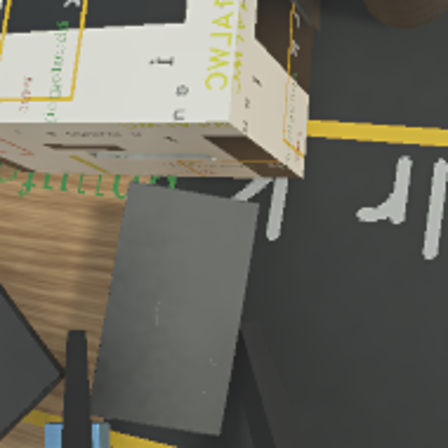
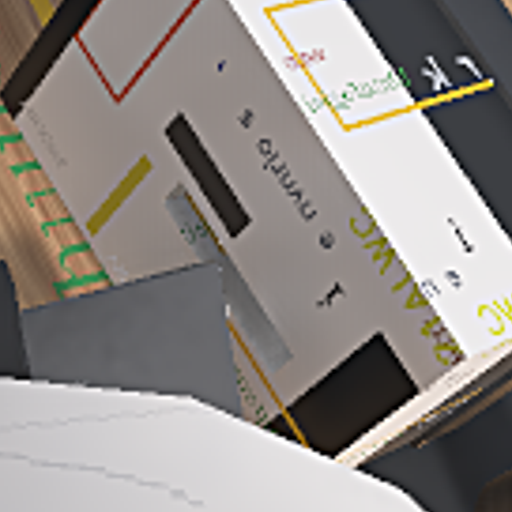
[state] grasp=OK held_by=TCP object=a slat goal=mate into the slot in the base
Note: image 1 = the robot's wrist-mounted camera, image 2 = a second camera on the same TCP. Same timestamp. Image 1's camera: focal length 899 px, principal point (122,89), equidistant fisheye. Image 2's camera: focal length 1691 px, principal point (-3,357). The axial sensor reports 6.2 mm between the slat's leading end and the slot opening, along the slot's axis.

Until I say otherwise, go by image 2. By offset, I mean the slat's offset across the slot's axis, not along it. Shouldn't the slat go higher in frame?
Yes
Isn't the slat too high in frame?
No
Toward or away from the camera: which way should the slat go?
Away from the camera
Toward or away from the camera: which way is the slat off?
Toward the camera
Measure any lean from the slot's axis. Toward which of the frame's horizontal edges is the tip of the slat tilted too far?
Toward the bottom edge
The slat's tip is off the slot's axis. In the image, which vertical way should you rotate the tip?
Up
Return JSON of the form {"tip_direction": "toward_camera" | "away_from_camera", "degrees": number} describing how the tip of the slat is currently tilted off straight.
{"tip_direction": "toward_camera", "degrees": 2}
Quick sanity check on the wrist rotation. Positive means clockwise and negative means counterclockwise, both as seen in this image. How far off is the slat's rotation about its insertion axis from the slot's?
30°
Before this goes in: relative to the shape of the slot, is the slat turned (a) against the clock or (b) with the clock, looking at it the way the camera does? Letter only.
b
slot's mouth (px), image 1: (149,156)
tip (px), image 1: (193,192)
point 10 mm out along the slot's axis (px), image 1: (142,212)
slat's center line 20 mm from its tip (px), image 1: (173,309)
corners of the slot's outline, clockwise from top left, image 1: (85,152), (206,153), (215,159), (96,158)
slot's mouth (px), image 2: (225,277)
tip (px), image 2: (226,363)
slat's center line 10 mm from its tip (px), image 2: (155,385)
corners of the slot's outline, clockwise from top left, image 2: (180,180), (293,356), (271,375), (162,201)
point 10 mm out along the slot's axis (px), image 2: (161,301)
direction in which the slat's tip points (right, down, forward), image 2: [0.81, -0.23, 0.54]
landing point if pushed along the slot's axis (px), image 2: (265,347)
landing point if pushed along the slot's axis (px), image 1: (197,157)
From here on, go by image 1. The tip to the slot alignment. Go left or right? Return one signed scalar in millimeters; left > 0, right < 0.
8
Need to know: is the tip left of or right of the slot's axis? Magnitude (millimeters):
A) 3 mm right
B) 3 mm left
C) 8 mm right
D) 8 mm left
C
